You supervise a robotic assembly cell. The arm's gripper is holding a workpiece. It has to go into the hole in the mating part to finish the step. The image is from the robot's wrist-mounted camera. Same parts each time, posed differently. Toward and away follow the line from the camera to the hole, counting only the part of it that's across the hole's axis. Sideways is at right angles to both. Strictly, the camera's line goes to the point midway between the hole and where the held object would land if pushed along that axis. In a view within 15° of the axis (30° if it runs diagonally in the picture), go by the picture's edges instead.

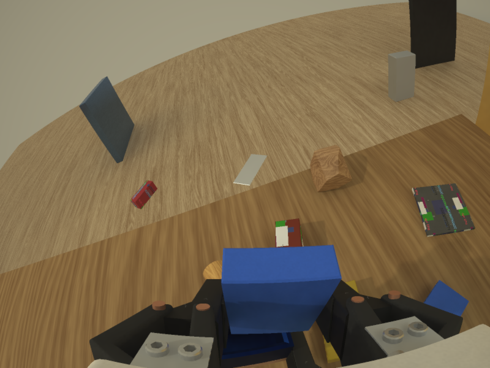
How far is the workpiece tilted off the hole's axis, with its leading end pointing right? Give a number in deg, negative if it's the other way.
1

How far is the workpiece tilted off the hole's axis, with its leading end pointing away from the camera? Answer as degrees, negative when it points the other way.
3

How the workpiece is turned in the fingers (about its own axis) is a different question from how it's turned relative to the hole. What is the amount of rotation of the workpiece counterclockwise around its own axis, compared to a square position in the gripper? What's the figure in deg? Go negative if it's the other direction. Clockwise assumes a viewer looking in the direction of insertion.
0

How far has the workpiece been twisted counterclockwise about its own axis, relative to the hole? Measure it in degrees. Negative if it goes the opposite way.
-10

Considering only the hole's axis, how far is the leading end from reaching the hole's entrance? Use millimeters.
11.4 mm

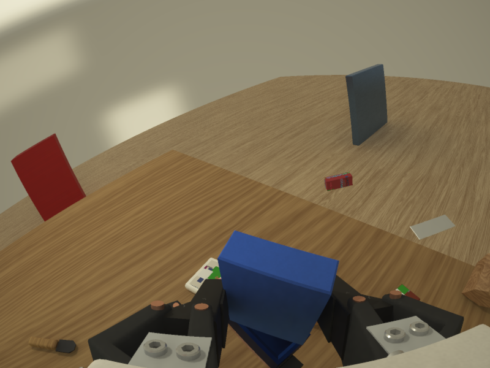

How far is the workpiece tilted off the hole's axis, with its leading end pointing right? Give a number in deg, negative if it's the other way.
1

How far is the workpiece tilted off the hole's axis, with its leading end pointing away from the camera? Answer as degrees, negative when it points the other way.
-2

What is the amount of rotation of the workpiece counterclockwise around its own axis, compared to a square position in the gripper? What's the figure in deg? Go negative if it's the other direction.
-24

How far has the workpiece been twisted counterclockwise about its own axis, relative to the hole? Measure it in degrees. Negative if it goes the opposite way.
26

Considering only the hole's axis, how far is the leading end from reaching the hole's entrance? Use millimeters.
21.1 mm

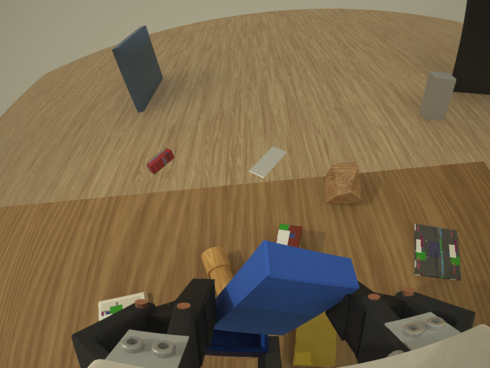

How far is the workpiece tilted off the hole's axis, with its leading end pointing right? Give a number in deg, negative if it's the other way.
-14

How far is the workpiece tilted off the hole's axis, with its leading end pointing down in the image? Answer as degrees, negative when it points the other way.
4

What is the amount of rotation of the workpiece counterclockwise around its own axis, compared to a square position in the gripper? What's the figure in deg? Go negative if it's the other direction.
1

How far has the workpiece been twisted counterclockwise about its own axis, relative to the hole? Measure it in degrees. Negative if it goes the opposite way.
0

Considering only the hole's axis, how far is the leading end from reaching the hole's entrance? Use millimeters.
Can't tell exactly when looking along the axis: roughly 23 to 41 mm. A side view would help.

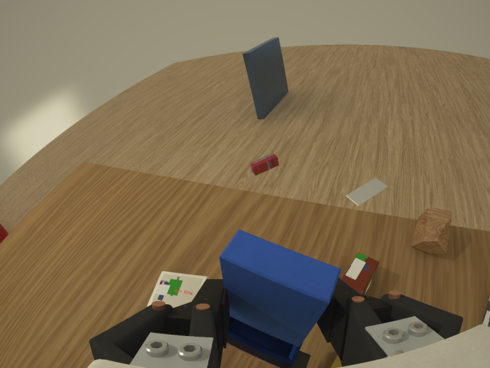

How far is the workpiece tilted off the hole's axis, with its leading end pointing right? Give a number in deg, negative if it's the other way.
6

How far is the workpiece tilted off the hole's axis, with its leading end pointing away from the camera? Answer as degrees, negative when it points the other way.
0

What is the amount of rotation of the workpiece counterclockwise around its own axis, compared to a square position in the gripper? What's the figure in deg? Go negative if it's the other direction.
-28

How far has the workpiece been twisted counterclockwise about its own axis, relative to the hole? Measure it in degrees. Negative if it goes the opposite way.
-1

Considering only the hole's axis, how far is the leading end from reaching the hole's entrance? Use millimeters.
28.3 mm

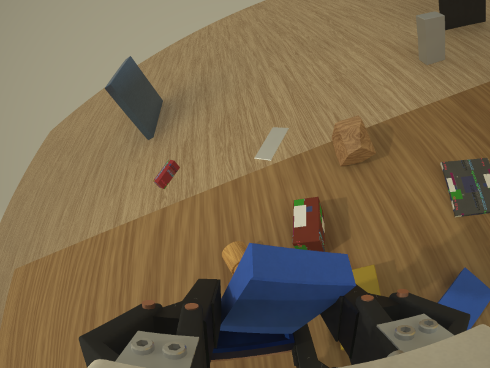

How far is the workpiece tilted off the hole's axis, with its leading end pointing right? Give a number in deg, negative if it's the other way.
-21

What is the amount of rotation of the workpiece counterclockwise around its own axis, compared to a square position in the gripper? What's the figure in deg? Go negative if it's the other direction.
0

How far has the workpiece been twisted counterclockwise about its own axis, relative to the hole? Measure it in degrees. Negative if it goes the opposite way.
-6

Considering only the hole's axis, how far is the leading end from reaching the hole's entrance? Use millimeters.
7.4 mm

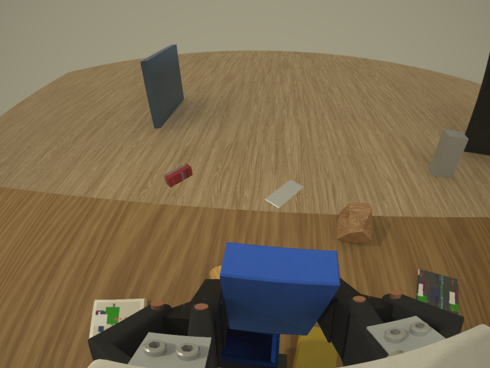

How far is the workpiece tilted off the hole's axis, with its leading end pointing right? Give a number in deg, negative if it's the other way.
16

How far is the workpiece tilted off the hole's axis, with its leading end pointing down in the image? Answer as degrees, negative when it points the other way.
-2

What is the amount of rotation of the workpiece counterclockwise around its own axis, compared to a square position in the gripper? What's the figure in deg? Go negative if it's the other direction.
-8

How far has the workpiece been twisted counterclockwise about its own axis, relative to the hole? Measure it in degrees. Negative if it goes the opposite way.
-1

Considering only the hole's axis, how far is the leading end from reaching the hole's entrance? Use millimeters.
35.2 mm

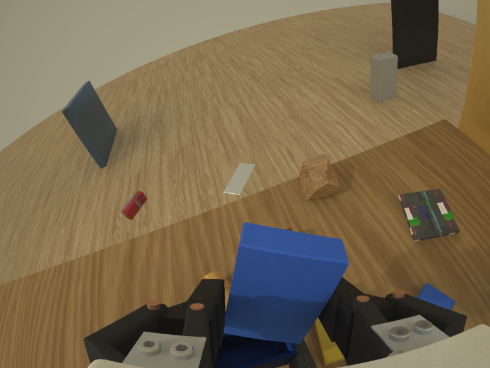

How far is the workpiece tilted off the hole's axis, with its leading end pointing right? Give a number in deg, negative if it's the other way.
-5

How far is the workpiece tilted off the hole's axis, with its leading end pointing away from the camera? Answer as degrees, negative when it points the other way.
-11

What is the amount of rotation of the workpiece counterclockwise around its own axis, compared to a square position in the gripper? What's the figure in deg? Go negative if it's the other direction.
-6

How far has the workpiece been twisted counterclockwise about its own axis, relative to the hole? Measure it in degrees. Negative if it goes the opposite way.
-21

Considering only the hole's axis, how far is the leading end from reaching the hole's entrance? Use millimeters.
26.8 mm
